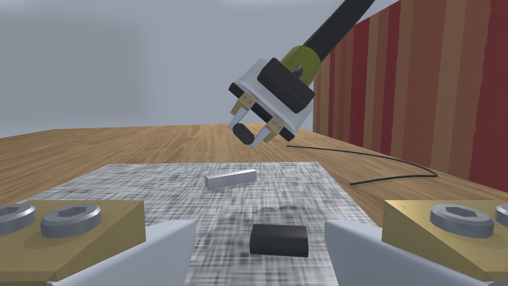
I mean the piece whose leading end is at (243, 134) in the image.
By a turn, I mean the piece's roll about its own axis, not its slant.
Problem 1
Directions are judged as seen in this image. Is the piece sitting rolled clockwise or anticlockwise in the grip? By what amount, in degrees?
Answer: clockwise, 4°
